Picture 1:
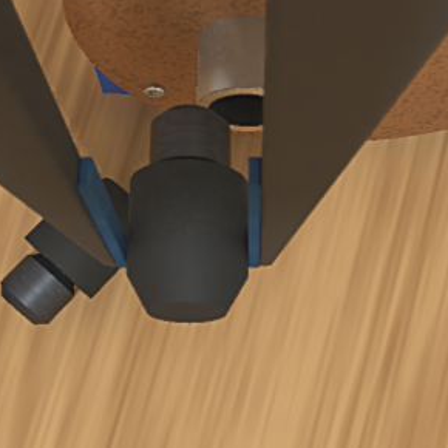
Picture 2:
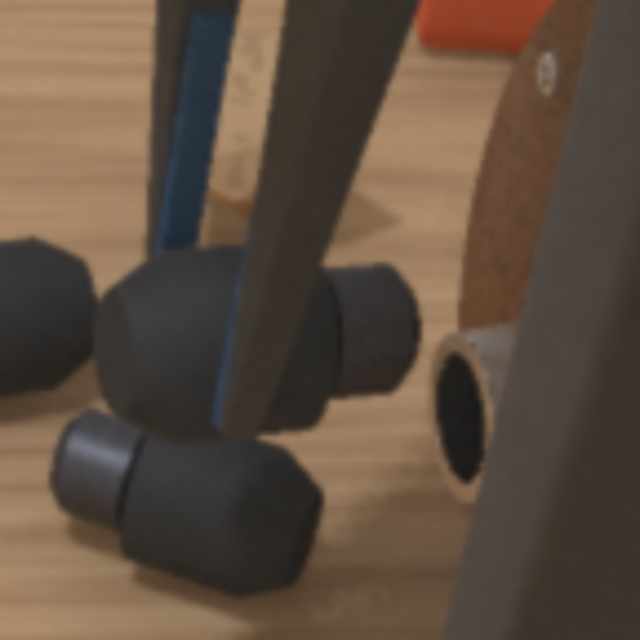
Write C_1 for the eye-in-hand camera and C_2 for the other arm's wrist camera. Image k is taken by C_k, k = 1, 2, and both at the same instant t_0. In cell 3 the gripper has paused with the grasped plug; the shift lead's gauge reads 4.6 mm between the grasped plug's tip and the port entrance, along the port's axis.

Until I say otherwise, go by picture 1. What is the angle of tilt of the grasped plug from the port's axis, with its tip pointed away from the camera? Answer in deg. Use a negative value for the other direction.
5
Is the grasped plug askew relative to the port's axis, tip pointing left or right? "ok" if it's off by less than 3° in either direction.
ok
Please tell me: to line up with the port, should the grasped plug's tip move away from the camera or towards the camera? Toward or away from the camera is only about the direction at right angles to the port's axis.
away
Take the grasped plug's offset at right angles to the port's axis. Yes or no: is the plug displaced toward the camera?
Yes
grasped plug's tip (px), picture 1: (191, 118)
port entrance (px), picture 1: (246, 110)
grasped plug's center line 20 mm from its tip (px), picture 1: (188, 215)
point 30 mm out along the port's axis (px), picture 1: (245, 255)
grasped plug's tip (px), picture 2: (402, 327)
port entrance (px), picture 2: (460, 418)
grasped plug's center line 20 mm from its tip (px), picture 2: (256, 340)
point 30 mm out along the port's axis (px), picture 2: (237, 459)
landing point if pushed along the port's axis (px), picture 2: (437, 321)
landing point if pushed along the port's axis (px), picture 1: (191, 96)
